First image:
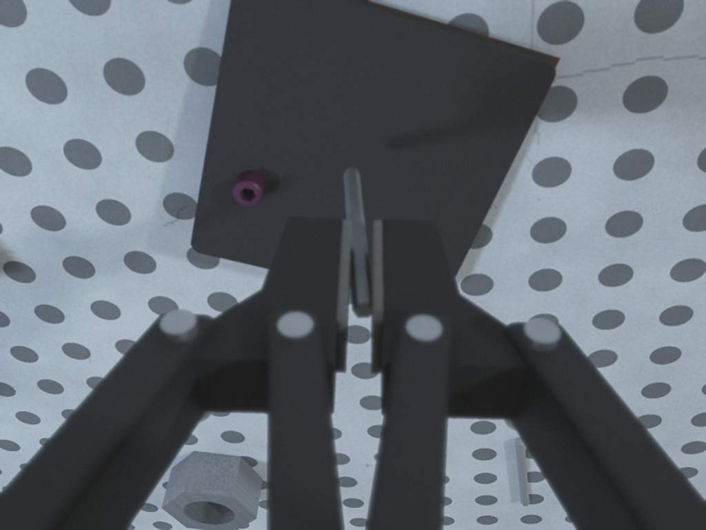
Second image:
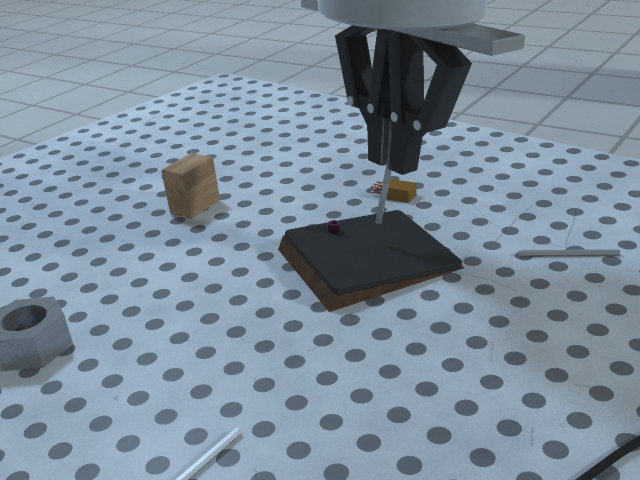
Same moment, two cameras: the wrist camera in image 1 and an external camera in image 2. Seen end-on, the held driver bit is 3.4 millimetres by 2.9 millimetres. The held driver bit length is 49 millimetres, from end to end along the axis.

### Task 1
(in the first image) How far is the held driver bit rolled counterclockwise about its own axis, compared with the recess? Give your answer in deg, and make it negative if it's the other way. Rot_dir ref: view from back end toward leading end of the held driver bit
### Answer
15
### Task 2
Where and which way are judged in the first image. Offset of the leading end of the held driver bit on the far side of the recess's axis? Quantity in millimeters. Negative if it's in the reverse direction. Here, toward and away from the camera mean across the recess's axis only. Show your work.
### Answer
The first image: leading end at [351, 173], recess at [247, 194]
The second image: leading end at [378, 223], recess at [334, 222]
Let g be the gap along the axis, d the offset away from the first image's camera, and s the offset to the right in the first image
s ≈ 21.5 mm
In the first image it looks -10.0 mm out along the axis: 0.57 g + 0.82 d - 0.1 s = -10.0
In the second image it looks 0.2 mm out along the axis: 0.9 g - 0.22 d - 0.38 s = 0.2
Solving: g = 5.9 mm, d = -13.7 mm
Answer: -13.7
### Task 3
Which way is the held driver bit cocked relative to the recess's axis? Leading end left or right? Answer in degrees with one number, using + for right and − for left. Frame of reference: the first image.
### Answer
-2
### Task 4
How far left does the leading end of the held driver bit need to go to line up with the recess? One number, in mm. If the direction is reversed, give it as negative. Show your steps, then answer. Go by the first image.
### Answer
Leading end at [351, 173], recess at [247, 194]
Gap along the axis ≈ 5.9 mm
Pushed straight in, it lands at [352, 159]
Its miss has a component of 97.5 px right
Scale that way ≈ 4.53 px/mm
Offset = 97.5 / 4.53 = 21.5 mm
Answer: 21.5
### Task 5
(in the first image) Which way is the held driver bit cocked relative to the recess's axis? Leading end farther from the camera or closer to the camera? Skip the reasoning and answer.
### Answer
Farther
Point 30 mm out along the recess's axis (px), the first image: [224, 280]
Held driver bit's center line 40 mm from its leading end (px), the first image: [360, 278]
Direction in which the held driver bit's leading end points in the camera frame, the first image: [-0.04, -0.53, 0.85]
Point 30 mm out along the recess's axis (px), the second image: [335, 169]
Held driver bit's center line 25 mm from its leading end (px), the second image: [386, 178]
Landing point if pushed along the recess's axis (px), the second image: [377, 233]
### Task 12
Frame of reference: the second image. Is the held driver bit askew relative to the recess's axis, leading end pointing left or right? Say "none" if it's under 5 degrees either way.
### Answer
Left
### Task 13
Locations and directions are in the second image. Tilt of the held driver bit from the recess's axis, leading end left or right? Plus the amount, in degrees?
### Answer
Left, 7 degrees
